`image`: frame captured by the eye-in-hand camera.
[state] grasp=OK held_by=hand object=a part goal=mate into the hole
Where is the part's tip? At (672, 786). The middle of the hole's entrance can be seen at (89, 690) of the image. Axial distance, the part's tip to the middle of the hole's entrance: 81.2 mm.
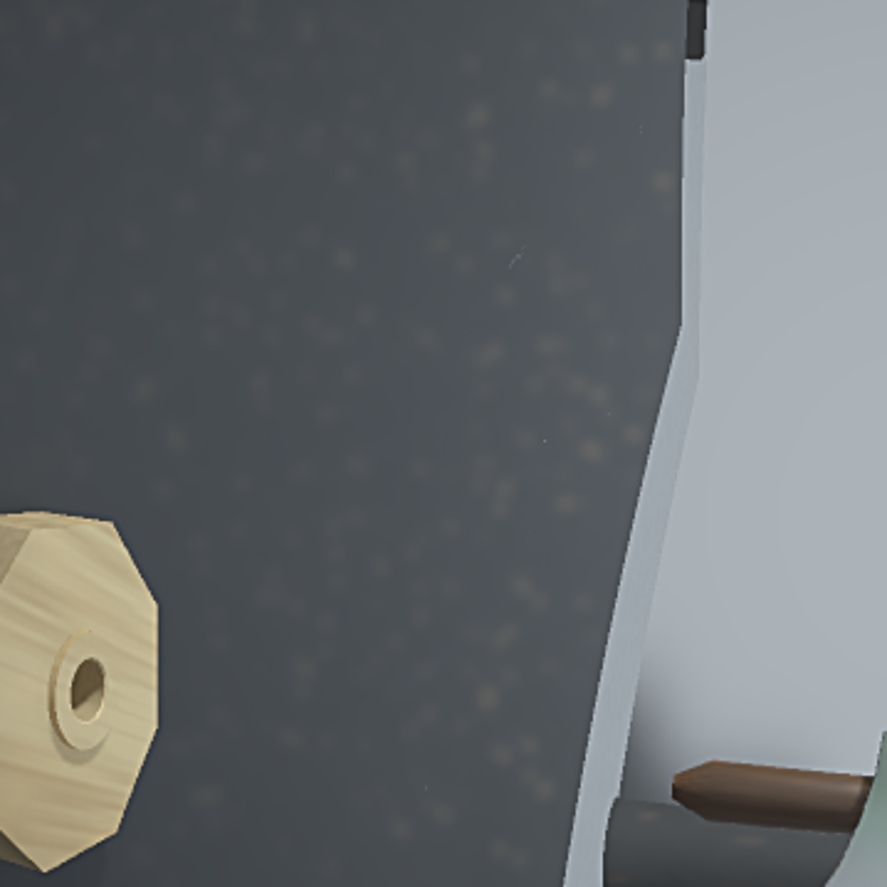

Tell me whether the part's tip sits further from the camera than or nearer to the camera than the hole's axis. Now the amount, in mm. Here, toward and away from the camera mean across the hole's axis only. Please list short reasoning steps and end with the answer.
Tip at (672, 786), hole at (89, 690)
Gap along the axis ≈ 81.2 mm
Pushed straight in, it lands at (72, 684)
Its miss has a component of 17.2 px nearer to the camera
Scale that way ≈ 4.24 px/mm
Offset = 17.2 / 4.24 = 4.1 mm
Answer: 4.1 mm nearer
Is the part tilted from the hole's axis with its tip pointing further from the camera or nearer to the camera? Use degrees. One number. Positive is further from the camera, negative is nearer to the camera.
-7
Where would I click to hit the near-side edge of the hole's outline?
(72, 687)
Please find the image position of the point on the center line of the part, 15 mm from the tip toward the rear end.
(804, 800)
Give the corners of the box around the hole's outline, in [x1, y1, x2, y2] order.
[71, 659, 106, 721]
